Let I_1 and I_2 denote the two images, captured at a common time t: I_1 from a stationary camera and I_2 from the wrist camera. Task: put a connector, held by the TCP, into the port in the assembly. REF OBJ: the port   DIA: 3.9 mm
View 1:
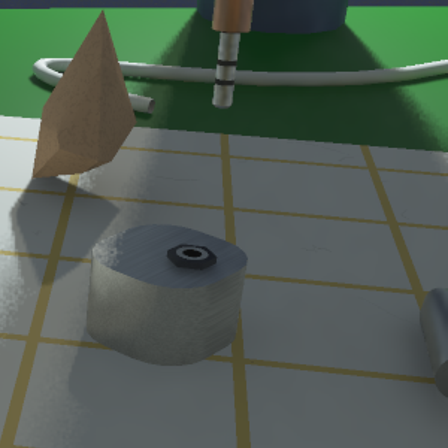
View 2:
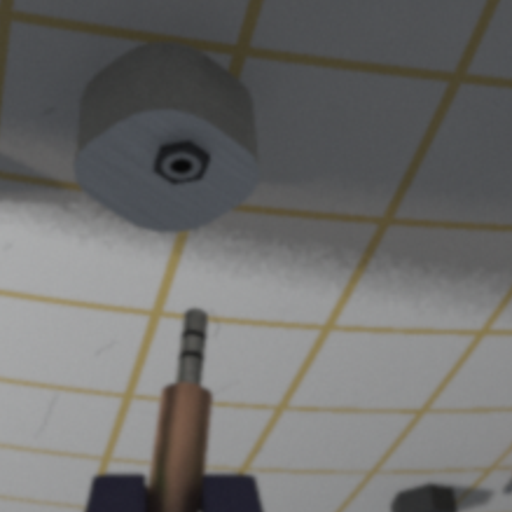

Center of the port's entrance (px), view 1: (192, 253)
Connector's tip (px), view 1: (221, 106)
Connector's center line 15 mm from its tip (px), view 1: (231, 23)
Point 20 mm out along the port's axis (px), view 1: (204, 157)
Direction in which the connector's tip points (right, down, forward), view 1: [-0.04, 0.92, 0.39]
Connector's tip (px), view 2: (196, 312)
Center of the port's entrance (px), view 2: (181, 166)
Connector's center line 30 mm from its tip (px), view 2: (174, 500)
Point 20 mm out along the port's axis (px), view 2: (182, 261)
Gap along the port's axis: 30.6 mm
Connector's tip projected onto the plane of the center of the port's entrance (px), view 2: (193, 160)
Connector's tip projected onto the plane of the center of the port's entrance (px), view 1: (201, 257)

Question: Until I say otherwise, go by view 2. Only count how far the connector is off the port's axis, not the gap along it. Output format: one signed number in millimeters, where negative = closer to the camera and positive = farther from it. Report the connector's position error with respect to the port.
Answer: -1.4

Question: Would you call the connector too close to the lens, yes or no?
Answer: Yes

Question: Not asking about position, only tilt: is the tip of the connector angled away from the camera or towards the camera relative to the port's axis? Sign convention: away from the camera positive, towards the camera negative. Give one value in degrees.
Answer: 1

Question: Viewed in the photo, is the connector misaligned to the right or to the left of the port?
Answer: Right

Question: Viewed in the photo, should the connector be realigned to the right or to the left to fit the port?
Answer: Left

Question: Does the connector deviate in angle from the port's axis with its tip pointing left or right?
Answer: Right

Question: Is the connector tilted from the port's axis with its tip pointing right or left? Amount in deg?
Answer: Right, 6 degrees

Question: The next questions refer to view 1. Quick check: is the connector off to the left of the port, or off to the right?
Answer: It's off to the right.

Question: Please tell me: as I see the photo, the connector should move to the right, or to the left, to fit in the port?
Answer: To the left
